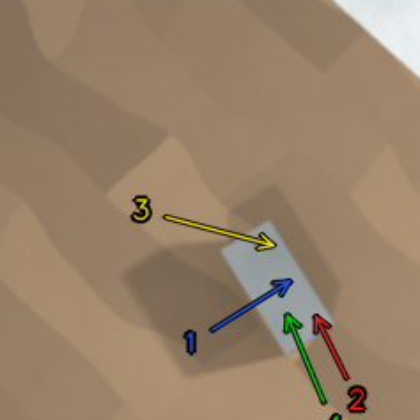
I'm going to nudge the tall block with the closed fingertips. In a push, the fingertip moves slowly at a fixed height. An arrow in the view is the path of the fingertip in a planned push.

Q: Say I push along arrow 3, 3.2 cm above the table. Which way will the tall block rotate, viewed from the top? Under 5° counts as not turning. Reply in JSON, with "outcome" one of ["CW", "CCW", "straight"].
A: {"outcome": "CW"}
